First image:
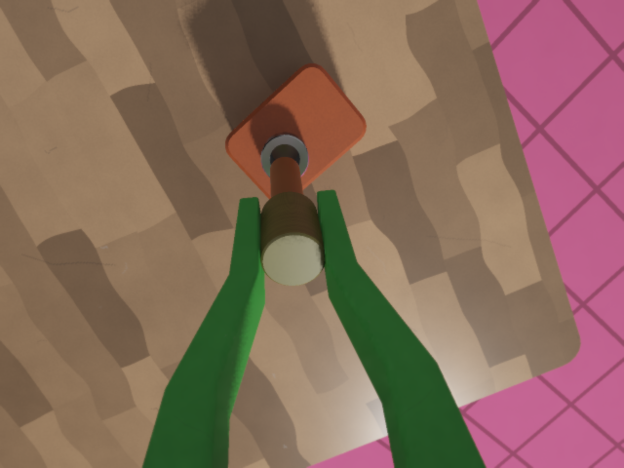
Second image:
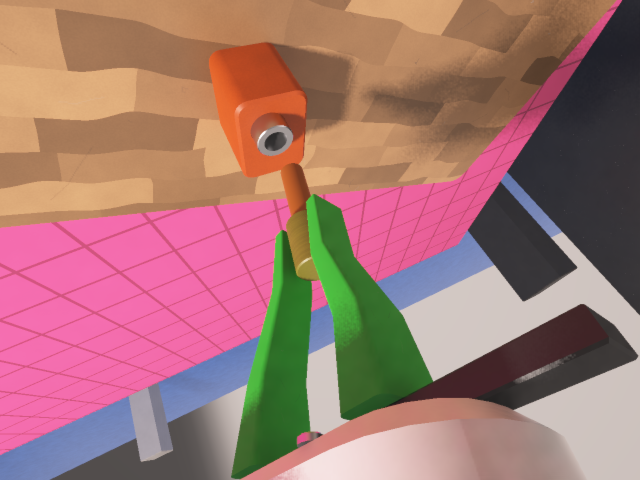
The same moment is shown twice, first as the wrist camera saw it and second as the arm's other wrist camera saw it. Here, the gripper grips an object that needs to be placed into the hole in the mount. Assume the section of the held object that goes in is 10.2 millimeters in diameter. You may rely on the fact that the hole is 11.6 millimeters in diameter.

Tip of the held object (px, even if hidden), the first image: (284, 170)
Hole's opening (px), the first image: (284, 159)
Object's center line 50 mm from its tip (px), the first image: (292, 251)
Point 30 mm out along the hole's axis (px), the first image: (285, 173)
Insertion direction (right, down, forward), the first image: [-0.04, -0.30, 0.95]
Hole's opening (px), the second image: (275, 141)
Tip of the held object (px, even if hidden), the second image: (291, 171)
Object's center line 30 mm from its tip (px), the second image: (304, 219)
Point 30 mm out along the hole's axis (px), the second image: (300, 187)
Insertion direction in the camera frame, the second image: [-0.42, -0.79, 0.44]
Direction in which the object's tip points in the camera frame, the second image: [-0.23, -0.76, 0.61]
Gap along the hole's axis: 20.5 mm
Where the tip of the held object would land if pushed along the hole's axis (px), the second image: (275, 141)
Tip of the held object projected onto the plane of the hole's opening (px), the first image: (284, 160)
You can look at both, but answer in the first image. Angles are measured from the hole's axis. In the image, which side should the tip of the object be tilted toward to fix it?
Right
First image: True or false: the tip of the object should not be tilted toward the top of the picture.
True
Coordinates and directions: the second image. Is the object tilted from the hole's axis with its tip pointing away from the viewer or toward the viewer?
Away
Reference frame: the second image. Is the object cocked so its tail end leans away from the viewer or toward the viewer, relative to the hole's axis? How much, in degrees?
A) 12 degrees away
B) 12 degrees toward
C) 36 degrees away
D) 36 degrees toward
B
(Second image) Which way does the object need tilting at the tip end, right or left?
Left
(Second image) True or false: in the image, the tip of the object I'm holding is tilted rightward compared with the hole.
True
